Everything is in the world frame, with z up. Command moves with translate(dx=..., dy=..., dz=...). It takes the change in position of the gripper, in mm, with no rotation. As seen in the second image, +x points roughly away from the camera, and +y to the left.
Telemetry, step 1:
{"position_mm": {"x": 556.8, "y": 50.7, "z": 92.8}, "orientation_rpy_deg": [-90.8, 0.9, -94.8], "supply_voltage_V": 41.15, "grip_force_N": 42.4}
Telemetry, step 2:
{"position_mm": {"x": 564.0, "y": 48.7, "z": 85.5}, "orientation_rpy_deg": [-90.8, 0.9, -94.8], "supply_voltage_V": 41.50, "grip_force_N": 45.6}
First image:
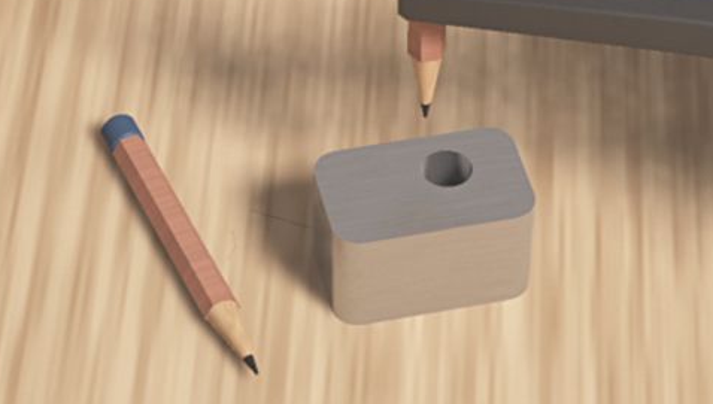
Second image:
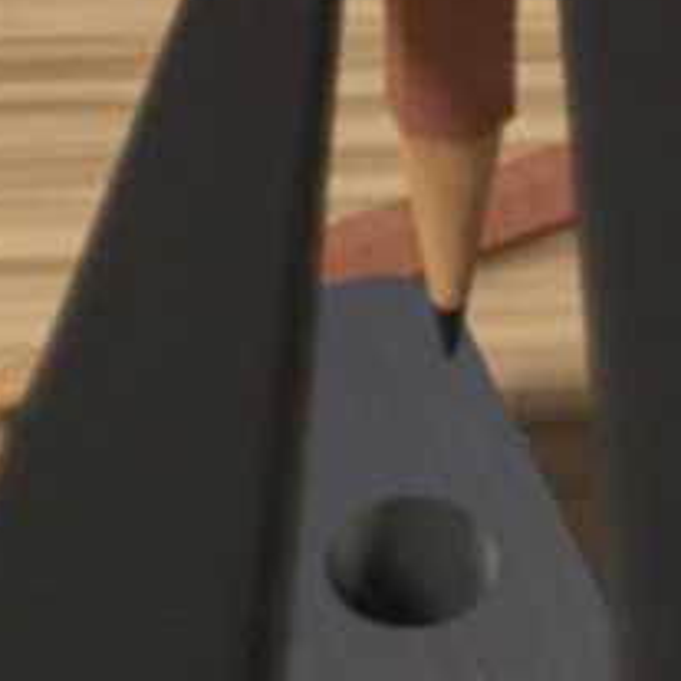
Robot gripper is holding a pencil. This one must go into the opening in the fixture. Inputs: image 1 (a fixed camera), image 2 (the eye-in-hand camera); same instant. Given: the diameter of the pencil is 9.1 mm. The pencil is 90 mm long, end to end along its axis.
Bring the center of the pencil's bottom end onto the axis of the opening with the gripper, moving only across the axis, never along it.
translate(dx=-5.4, dy=3.5, dz=0.0)
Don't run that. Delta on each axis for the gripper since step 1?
{"x": 7.2, "y": -2.0, "z": -7.3}
